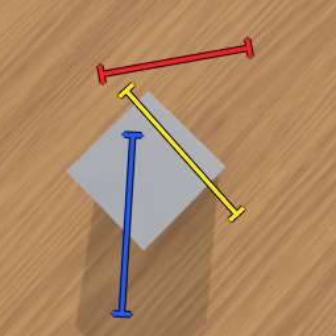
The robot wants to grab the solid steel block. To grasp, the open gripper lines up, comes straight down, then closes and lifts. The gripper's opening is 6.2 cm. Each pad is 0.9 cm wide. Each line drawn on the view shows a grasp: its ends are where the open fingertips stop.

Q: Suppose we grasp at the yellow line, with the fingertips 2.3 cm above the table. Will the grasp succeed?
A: Yes
